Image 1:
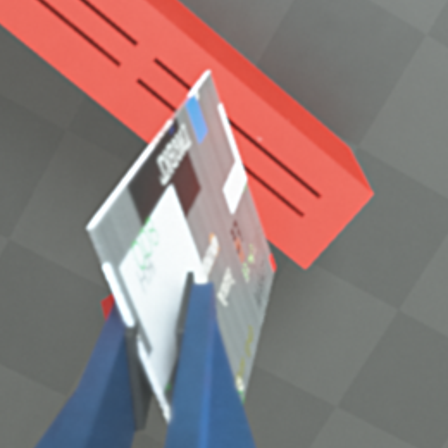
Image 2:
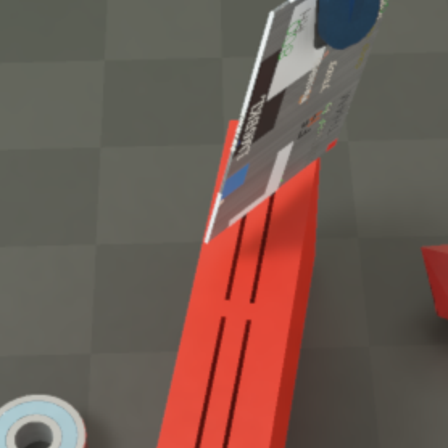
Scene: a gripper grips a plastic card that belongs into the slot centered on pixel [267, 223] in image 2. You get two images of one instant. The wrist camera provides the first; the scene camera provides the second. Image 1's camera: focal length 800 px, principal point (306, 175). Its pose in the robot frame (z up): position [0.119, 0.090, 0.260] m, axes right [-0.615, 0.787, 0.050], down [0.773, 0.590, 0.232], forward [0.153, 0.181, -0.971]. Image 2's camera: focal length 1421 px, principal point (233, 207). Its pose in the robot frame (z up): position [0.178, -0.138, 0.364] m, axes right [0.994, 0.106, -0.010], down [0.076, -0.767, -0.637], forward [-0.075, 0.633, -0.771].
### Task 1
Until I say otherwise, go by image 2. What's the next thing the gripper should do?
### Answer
Swing the plastic card's back end 11° left, pivoting on its tip. Turn it 33° counterclockwise, as seen from its back end. Shift the plastic card 1 mm left and 7 mm closer to the camera. Then push it straight in.
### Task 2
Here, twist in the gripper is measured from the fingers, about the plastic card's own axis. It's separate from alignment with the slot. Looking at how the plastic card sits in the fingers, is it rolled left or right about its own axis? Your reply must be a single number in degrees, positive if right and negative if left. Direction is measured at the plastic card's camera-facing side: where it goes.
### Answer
+14
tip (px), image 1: (242, 173)
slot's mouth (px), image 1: (222, 149)
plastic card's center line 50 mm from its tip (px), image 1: (203, 270)
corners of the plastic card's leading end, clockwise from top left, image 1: (208, 77), (212, 76), (274, 261), (270, 262)
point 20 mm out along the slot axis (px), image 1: (217, 167)
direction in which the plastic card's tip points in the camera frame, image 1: [0.08, -0.37, 0.92]
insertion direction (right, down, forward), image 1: [-0.05, -0.23, 0.97]
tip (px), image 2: (272, 191)
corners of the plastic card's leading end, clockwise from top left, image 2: (208, 238), (329, 145), (331, 147), (210, 241)
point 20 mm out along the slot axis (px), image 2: (267, 176)
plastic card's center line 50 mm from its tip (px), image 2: (313, 68)
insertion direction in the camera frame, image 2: [0.01, 0.64, 0.77]
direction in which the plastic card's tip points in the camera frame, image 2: [-0.18, 0.60, 0.78]
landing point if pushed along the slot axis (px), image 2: (272, 204)
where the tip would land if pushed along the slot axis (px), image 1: (243, 168)
